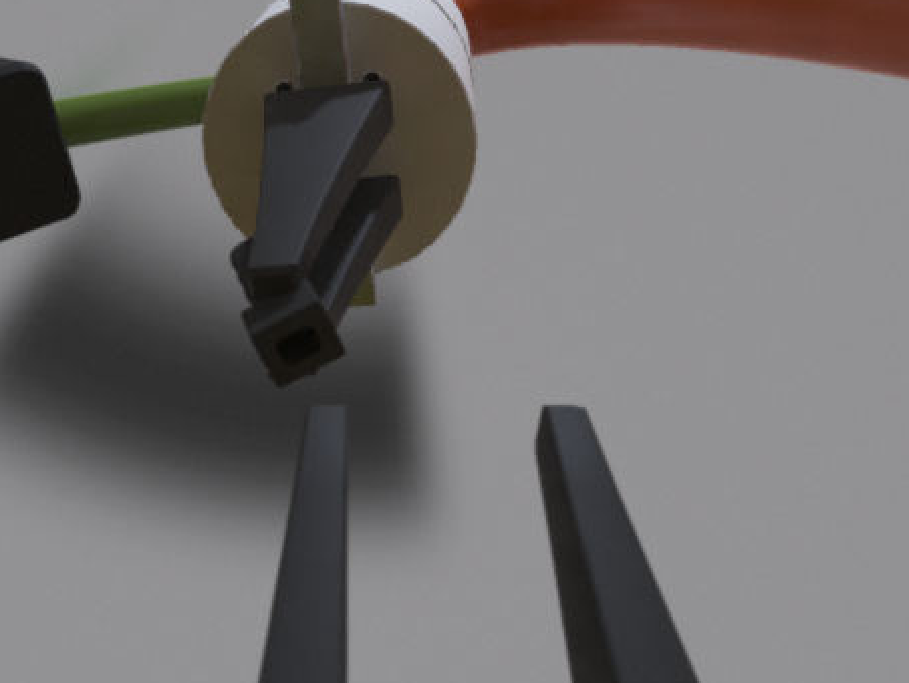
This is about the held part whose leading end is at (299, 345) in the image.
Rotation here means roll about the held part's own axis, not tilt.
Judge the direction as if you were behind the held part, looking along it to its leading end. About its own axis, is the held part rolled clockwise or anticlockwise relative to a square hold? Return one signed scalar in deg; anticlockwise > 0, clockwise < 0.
-16
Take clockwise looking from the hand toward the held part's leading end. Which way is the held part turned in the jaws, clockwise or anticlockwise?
Clockwise
